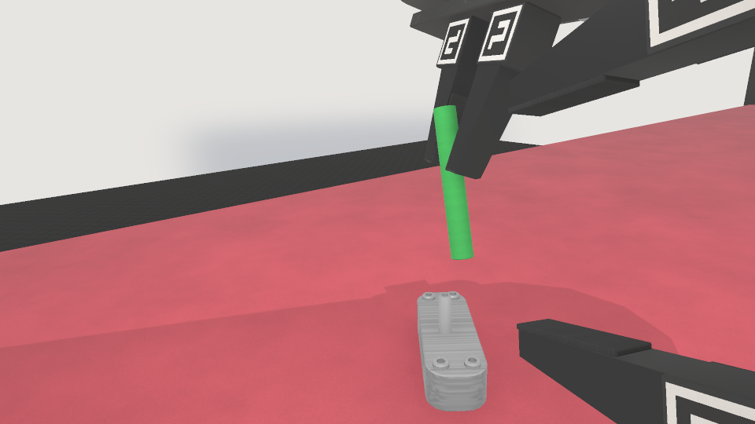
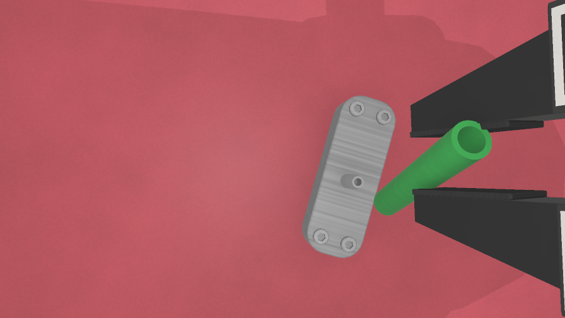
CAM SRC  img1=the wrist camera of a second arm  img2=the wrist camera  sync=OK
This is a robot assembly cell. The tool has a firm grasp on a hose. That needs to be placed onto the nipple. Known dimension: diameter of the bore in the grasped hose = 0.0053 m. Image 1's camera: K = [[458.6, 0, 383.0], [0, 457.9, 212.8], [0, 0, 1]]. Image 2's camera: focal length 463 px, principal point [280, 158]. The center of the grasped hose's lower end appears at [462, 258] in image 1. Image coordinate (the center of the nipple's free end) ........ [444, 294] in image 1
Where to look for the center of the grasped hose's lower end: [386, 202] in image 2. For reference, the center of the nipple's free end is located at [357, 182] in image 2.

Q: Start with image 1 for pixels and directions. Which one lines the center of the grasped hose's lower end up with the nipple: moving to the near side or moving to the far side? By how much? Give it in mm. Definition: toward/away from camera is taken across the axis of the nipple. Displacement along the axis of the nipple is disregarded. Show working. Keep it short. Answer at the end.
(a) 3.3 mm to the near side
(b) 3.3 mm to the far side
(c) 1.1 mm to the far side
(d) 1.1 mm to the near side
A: Image 1: leading end at [462, 258], nipple at [444, 294]
Image 2: leading end at [386, 202], nipple at [357, 182]
Let g be the gap along the axis, d the offset away from image 1's camera, and s the offset to the right in image 1
s ≈ 6.0 mm
In image 1 it looks 12.4 mm out along the axis: 0.89 g + 0.46 d - 0.01 s = 12.4
In image 2 it looks 5.0 mm across the axis (down is positive): -0.95 d + 0.31 s = 5.0
Solving: g = 15.7 mm, d = -3.3 mm
Answer: b
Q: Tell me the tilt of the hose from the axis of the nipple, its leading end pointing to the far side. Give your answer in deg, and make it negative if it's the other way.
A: -15
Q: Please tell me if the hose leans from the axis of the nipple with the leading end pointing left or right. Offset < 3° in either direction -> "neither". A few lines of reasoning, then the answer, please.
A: Leading end at [462, 258]
50 mm back along its center line: [444, 112]
If it were straight, that would be at [464, 108]
The difference has a component of 19.7 px left
At about 3.13 px/mm, that's 19.7 / 3.13 = 6.3 mm
Its rear end leans asin(6.3 / 50) = 7° that way, so its leading end points right
Answer: right
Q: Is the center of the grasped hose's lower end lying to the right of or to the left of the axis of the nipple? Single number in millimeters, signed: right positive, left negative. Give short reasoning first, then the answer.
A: Leading end at [462, 258], nipple at [444, 294]
Gap along the axis ≈ 15.7 mm
Pushed straight on, it lands at [462, 299]
Its miss has a component of 17.1 px right
Scale that way ≈ 2.85 px/mm
Offset = 17.1 / 2.85 = 6.0 mm
Answer: 6.0
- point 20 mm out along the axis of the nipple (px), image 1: [445, 242]
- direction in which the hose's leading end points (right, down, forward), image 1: [0.12, 0.99, 0.01]
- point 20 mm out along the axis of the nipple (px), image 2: [376, 184]
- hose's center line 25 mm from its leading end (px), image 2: [418, 179]
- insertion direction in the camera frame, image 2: [-0.10, 0.02, 1.00]
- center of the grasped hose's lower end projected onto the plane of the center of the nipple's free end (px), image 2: [370, 199]
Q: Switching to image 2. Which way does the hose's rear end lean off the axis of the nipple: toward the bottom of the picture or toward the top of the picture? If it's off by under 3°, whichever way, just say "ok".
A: up
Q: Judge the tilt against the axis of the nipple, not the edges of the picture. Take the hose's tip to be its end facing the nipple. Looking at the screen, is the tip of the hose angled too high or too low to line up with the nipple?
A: Too low
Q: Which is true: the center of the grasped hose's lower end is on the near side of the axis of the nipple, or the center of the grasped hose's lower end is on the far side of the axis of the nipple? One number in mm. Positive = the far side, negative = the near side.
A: 5.0
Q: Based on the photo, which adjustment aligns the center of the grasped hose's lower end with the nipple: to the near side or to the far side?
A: near side
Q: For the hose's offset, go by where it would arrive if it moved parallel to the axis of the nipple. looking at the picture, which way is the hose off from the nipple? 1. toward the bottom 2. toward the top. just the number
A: 1
